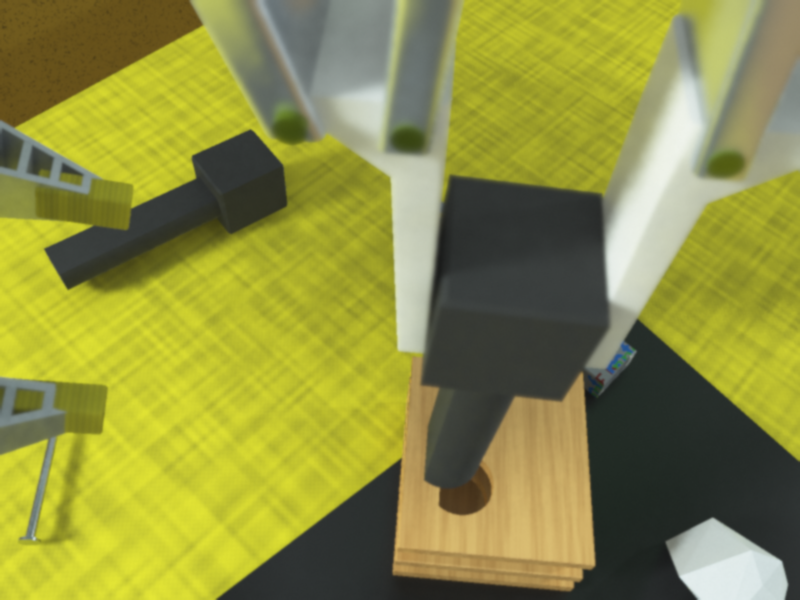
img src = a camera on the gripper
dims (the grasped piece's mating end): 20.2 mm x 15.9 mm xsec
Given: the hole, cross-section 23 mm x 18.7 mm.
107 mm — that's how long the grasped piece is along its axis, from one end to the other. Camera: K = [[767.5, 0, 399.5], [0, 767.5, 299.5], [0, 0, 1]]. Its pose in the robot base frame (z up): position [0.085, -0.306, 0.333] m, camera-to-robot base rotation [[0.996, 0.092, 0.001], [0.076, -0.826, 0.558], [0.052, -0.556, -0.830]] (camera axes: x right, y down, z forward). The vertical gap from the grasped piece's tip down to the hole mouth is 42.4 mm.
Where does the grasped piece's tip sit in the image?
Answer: x=445, y=454
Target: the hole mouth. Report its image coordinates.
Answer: x=460, y=482
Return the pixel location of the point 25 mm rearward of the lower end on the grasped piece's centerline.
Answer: x=457, y=422
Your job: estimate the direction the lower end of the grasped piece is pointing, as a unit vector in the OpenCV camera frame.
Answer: [-0.08, 0.51, 0.85]
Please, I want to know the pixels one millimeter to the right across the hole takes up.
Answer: 2.9
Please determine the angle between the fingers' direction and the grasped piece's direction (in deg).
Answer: 4
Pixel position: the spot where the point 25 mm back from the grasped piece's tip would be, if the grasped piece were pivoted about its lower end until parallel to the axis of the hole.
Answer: x=454, y=417
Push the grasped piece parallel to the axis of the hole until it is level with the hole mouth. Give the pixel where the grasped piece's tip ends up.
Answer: x=432, y=503
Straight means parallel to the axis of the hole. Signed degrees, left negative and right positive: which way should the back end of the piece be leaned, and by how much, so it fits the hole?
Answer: -2°
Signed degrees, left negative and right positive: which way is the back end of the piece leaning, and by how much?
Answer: +2°
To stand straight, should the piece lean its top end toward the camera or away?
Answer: away
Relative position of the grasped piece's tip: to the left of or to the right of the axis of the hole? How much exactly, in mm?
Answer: 7.0 mm left
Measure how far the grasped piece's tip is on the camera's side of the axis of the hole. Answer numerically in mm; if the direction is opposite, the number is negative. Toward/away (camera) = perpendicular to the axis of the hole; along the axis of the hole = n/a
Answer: 10.2
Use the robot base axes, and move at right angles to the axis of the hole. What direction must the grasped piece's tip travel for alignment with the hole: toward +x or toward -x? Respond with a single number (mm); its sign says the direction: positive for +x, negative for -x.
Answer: 9.2
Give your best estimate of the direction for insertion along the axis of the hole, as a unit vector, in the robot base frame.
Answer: [0.00, 0.00, -1.00]
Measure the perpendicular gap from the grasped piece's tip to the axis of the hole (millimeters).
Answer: 12.4
